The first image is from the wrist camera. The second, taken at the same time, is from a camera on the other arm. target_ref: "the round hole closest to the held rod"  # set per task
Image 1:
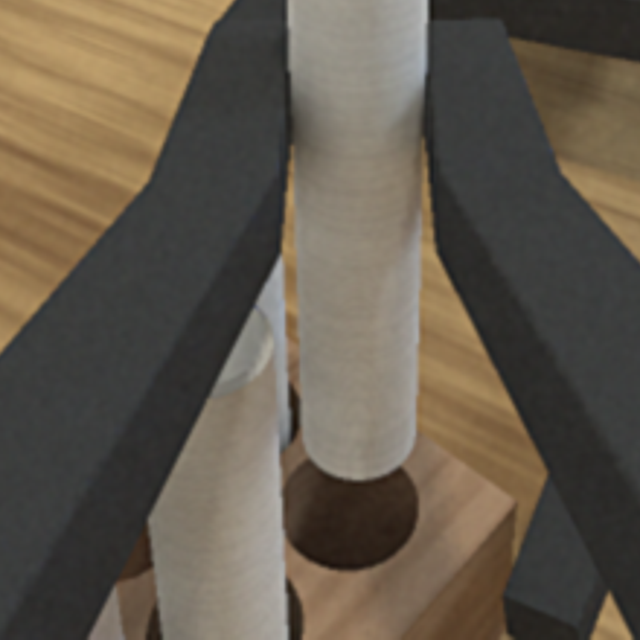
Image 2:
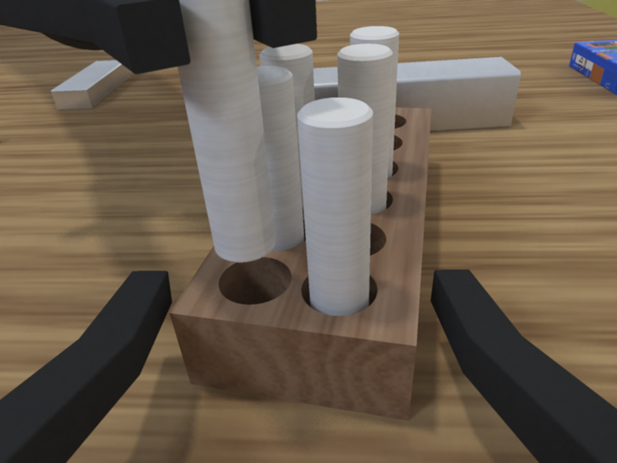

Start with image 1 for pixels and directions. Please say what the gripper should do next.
It's lined up and straight, so push it straight in.
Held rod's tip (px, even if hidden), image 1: (358, 434)
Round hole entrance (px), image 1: (348, 504)
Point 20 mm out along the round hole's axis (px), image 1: (347, 395)
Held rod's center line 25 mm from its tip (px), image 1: (358, 285)
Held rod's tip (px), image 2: (245, 245)
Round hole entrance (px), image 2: (255, 279)
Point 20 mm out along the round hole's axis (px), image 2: (245, 213)
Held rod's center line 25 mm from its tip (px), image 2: (230, 150)
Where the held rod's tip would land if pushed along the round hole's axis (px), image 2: (251, 283)
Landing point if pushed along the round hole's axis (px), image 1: (359, 498)
